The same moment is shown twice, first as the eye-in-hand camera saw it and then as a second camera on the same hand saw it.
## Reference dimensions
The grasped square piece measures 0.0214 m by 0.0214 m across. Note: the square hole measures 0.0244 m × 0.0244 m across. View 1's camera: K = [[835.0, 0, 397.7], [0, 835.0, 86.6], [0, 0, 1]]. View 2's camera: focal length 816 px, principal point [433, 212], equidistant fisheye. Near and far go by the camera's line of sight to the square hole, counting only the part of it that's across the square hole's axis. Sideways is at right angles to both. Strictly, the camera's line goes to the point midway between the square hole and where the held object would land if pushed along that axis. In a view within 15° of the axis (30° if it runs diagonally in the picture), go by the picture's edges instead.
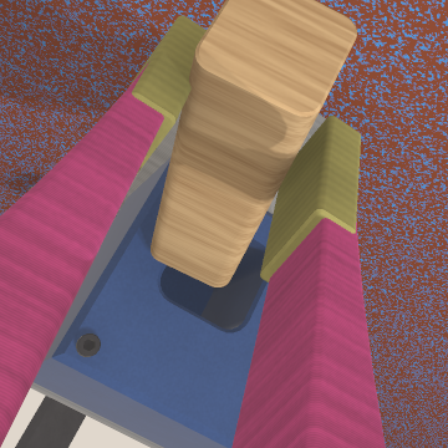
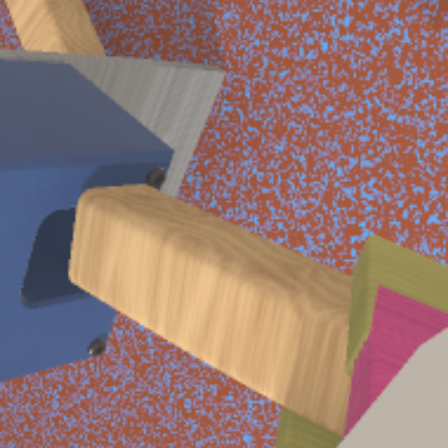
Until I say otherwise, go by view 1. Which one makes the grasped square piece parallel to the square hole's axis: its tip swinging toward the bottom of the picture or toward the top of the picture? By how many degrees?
up, 12 deg

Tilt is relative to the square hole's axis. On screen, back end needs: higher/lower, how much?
Lower, 12°

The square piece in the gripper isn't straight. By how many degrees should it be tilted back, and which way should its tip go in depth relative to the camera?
7°, tip toward the camera

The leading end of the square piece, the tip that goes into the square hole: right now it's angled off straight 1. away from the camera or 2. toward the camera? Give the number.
1

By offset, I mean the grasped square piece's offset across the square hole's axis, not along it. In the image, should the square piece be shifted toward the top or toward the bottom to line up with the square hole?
Toward the bottom

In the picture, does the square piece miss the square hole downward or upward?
It misses upward in the picture.

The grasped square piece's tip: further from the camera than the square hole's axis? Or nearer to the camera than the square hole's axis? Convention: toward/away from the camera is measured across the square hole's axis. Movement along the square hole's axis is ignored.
nearer

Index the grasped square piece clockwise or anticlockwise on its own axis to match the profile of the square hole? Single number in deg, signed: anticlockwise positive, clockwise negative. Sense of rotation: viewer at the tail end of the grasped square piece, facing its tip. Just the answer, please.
0
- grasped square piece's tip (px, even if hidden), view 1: [204, 237]
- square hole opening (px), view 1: [219, 269]
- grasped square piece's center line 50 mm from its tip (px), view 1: [235, 157]
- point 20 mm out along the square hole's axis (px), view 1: [248, 254]
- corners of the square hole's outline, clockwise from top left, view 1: [200, 205], [277, 251], [238, 335], [154, 288]
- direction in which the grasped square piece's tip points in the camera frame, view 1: [-0.32, 0.47, 0.82]
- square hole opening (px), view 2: [75, 255]
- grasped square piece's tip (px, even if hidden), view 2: [109, 232]
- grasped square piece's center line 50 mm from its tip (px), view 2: [284, 323]
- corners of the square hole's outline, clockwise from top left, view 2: [45, 213], [132, 204], [102, 291], [19, 308]
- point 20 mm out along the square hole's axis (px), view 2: [129, 309]
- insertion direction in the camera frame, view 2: [-0.77, -0.53, 0.34]
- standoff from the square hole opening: 3.7 mm
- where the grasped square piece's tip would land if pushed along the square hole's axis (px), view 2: [99, 223]
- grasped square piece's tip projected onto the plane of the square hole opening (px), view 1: [199, 240]

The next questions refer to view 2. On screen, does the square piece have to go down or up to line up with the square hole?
Down

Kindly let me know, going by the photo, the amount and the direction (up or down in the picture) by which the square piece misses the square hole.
Up, 8.9 mm
